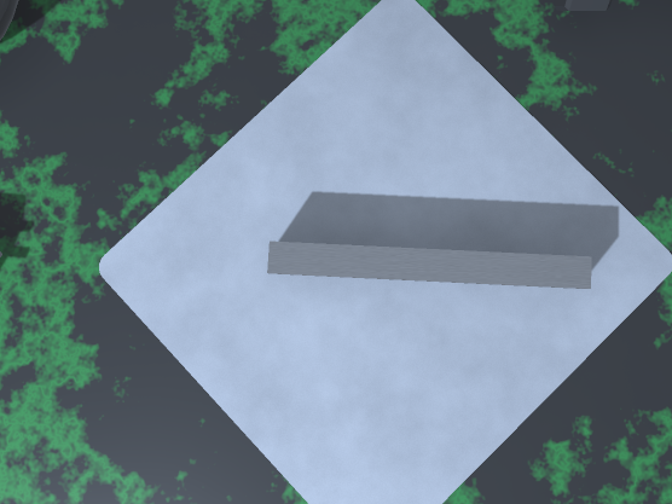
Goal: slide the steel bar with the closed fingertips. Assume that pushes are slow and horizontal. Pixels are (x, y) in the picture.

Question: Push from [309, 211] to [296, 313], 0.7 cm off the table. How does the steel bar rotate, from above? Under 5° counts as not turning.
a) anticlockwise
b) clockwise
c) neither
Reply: a
